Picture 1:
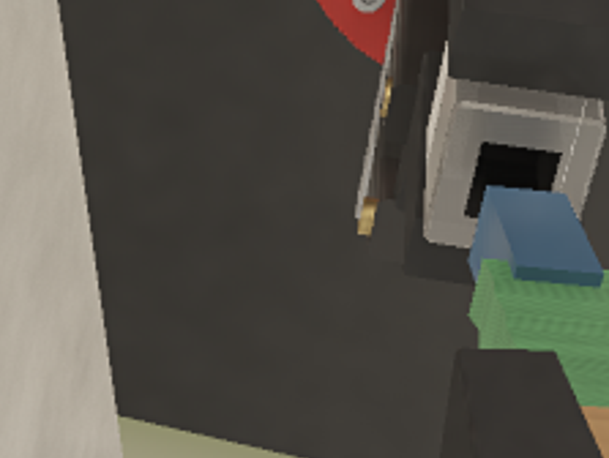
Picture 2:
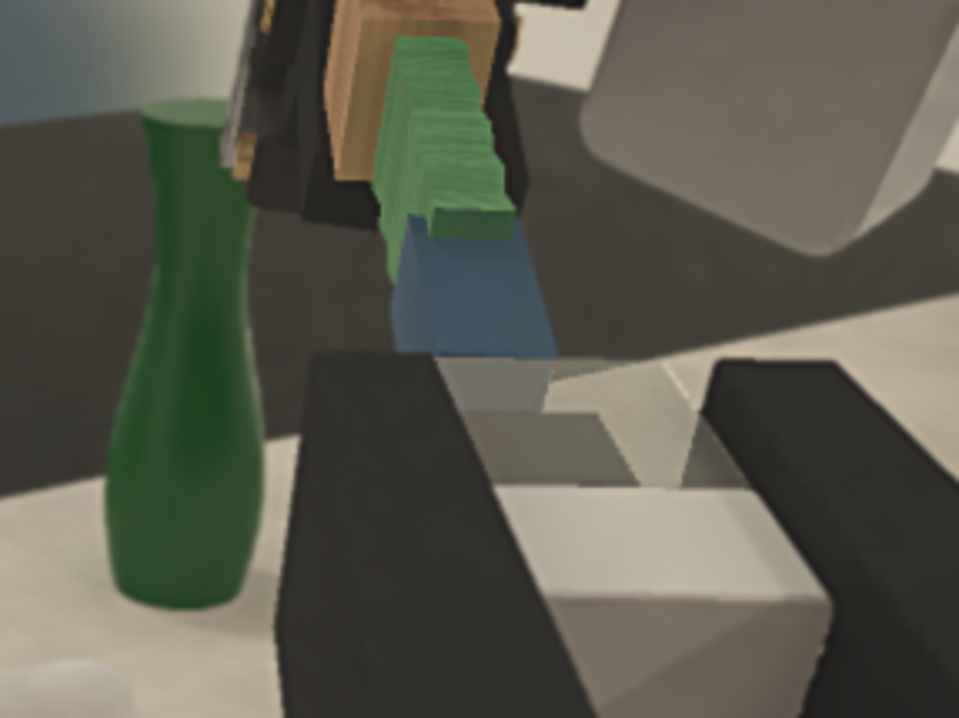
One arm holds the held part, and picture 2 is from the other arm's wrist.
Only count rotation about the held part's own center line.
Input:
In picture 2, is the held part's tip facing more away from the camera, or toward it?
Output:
toward

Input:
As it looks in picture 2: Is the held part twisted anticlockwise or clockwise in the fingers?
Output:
anticlockwise
